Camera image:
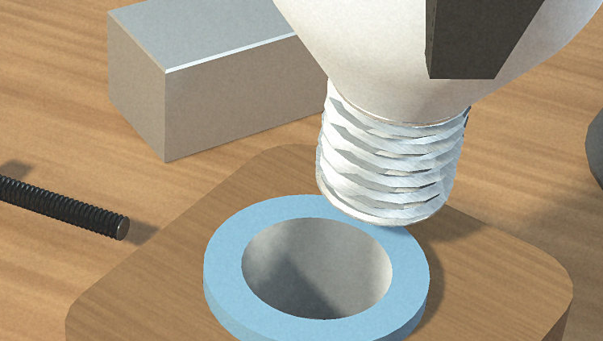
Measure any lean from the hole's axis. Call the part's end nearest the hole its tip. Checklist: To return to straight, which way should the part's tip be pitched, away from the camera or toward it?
The tip should be pitched 5° toward the camera.
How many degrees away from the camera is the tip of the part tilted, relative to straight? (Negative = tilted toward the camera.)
5°
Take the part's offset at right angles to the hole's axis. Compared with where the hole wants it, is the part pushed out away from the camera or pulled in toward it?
Pushed out
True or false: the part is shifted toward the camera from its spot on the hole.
False
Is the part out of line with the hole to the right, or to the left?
right
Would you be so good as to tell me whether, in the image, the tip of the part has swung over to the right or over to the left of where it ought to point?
It has swung 3° over to the left.
